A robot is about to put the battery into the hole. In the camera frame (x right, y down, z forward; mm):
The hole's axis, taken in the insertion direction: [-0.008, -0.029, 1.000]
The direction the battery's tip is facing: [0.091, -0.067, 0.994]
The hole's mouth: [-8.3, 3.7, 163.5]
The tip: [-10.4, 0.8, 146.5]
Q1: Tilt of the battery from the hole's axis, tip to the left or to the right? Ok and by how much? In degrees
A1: right, 6°
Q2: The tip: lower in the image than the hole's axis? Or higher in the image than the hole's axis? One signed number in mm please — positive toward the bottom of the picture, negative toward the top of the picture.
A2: -3.3
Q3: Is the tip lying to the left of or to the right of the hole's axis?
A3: left
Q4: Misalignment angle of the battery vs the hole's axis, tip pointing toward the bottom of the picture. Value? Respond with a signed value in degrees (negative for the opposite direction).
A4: -2
